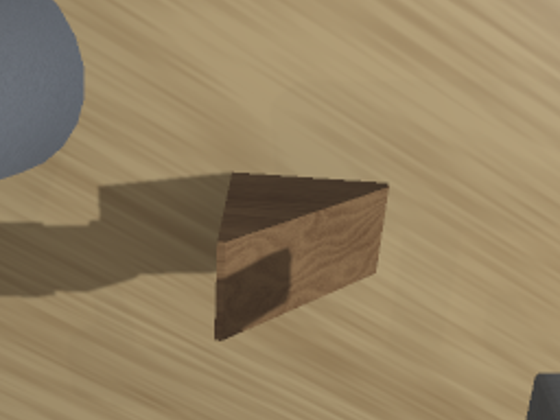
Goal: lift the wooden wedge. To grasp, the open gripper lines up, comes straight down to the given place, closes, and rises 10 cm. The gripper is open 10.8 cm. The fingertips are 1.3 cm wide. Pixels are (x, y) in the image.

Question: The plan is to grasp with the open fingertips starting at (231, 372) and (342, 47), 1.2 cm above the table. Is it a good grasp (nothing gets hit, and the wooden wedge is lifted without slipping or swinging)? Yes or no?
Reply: Yes
